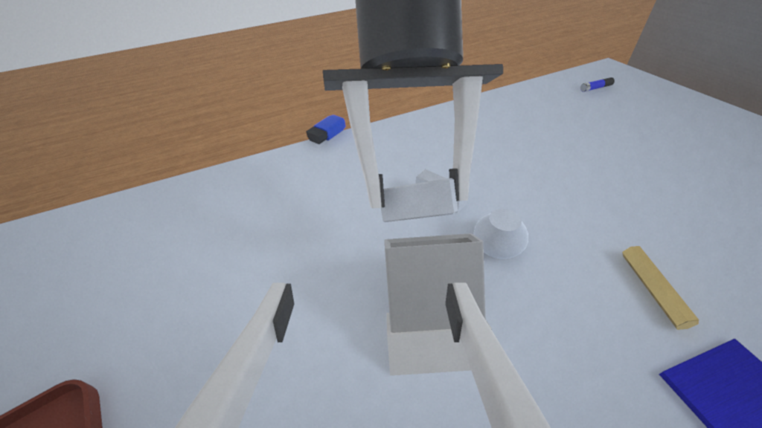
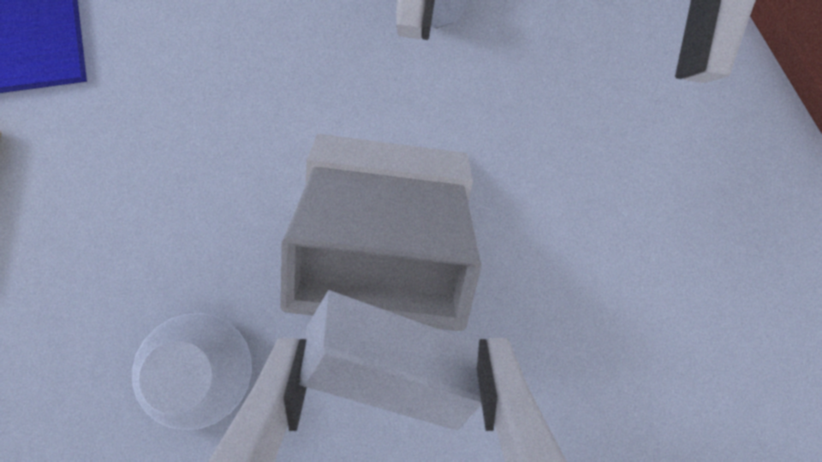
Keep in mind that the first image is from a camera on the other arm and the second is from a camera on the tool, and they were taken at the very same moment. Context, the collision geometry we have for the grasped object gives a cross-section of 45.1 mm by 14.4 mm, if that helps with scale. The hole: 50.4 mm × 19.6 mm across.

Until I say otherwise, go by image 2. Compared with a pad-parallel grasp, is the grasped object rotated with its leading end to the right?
No
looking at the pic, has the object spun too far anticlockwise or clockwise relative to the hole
clockwise
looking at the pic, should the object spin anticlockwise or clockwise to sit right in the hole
anticlockwise
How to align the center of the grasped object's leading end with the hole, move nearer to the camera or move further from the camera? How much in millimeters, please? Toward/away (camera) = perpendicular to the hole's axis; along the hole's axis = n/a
Nearer, 4.8 mm
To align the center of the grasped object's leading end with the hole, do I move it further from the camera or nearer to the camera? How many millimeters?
Nearer, 4.8 mm
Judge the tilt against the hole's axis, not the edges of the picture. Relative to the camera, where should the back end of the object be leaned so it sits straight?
Toward the camera
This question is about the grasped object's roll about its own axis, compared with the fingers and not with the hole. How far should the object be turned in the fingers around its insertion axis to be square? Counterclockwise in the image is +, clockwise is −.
29°
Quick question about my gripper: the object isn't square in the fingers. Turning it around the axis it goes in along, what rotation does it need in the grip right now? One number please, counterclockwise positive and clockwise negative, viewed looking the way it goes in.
29°
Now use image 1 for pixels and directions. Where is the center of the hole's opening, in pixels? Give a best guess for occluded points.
x=430, y=240
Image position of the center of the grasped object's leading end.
x=420, y=217
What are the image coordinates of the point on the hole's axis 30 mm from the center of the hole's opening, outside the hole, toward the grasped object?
x=428, y=192
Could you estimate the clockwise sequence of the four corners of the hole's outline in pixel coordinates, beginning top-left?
x=389, y=240, x=467, y=234, x=476, y=240, x=390, y=246
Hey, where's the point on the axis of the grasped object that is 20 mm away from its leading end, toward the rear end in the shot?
x=415, y=185
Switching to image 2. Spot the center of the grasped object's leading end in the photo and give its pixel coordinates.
x=393, y=332
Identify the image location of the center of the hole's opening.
x=378, y=287
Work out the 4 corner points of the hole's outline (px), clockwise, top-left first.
x=294, y=249, x=468, y=269, x=456, y=321, x=292, y=304
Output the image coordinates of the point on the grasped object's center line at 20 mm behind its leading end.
x=396, y=390
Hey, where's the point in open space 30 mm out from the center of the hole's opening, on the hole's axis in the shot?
x=372, y=358
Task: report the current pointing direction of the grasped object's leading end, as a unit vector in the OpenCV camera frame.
[-0.07, -0.56, 0.82]
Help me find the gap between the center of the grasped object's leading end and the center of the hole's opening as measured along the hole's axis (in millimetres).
14.2 mm
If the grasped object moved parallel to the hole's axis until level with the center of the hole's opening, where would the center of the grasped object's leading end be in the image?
x=394, y=301
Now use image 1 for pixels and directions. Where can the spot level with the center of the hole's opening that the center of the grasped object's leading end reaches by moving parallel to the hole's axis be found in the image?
x=421, y=239
